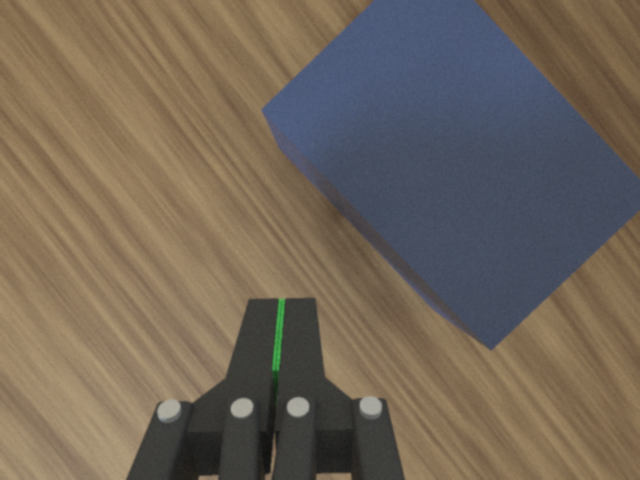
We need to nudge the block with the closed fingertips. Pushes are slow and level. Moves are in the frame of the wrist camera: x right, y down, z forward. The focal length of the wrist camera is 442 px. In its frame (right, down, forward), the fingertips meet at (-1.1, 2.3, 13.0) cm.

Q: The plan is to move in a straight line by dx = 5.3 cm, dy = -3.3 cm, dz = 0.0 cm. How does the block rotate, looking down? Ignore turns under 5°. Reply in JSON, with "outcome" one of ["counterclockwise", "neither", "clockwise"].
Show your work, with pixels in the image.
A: The push goes from (283, 319) to (462, 206).
In the image, it goes mostly right.
The center of mass is at (431, 167). Projected to the push's height, it's at (452, 156).
The push's line passes below the center of mass.
Pushing right, below the center of mass, turns it counterclockwise.
Answer: {"outcome": "counterclockwise"}

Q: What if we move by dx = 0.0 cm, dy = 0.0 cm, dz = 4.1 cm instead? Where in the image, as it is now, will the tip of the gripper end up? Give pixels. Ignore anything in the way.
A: (292, 300)

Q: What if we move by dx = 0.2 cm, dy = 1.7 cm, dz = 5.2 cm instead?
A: (299, 337)

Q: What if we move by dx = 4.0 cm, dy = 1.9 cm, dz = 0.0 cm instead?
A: (420, 383)

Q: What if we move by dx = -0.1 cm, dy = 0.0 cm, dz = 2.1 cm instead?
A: (285, 308)

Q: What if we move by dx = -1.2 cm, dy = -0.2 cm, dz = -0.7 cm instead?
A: (239, 316)

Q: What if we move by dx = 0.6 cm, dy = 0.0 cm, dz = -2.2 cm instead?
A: (302, 335)

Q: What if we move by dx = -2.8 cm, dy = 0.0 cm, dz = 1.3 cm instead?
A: (199, 312)
